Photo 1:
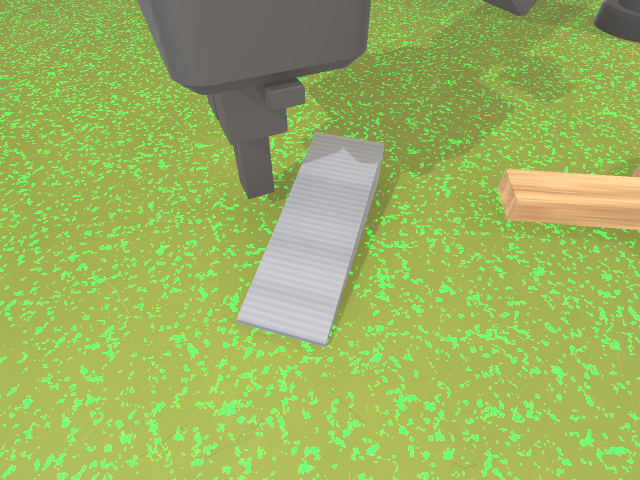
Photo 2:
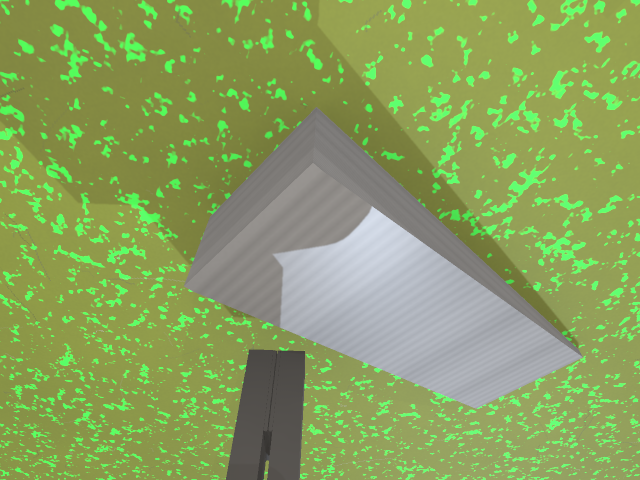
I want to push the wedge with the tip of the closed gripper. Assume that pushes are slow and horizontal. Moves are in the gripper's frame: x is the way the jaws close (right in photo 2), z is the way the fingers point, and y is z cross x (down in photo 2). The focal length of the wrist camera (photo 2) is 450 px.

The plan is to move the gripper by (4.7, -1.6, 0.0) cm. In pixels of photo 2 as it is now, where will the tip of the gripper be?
(459, 332)

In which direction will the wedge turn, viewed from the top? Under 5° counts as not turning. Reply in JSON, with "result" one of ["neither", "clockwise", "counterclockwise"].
{"result": "counterclockwise"}
